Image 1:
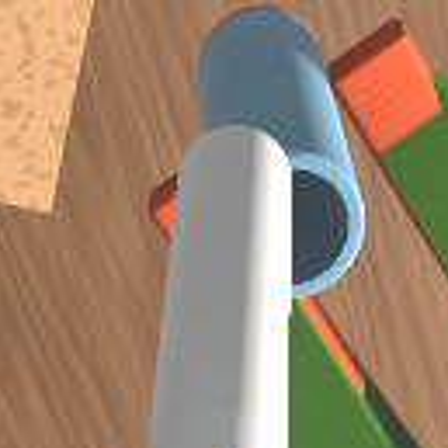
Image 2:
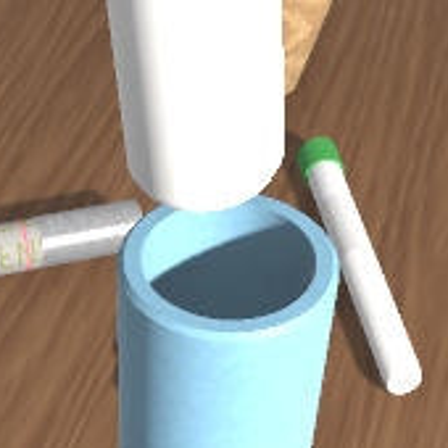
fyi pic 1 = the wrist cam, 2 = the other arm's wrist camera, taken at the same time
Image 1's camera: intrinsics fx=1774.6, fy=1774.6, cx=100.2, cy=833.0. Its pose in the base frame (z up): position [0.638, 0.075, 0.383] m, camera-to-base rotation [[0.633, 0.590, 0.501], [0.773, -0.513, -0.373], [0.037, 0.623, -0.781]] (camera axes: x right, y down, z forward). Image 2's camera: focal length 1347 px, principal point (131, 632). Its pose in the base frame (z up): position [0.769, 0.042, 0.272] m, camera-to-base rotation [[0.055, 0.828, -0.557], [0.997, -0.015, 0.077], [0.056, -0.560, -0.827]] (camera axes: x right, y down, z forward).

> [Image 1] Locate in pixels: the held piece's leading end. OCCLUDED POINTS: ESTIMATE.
(234, 175)
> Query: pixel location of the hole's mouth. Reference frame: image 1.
(289, 228)
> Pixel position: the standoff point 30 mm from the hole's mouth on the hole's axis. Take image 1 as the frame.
(316, 369)
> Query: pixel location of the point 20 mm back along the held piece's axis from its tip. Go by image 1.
(227, 279)
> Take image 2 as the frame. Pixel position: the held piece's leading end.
(205, 164)
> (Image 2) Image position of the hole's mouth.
(228, 258)
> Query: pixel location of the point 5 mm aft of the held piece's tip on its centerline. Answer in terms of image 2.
(201, 99)
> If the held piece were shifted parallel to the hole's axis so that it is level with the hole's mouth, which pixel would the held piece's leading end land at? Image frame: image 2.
(204, 181)
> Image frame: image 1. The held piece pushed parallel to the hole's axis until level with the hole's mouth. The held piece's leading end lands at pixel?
(233, 170)
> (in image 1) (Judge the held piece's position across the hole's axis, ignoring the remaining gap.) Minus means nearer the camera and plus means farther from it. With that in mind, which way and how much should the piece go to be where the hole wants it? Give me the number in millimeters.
+6.7 mm
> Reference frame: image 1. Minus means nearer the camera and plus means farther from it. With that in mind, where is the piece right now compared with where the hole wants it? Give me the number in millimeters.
-6.7 mm
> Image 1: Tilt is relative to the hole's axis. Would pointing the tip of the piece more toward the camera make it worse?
Yes
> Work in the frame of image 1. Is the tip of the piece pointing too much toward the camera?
Yes
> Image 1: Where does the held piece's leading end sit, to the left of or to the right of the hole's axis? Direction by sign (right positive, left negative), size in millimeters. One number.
-4.3
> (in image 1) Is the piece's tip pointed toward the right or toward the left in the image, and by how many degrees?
Toward the right, 5°
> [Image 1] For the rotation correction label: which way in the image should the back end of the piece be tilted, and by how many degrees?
Right, 5°
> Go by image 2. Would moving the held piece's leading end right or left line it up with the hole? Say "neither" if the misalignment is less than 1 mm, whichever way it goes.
right
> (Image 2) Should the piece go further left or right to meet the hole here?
right
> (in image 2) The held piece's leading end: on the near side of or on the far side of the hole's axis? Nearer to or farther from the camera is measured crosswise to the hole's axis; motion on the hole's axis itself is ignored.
far side
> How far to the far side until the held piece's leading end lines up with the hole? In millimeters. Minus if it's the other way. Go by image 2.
-7.7
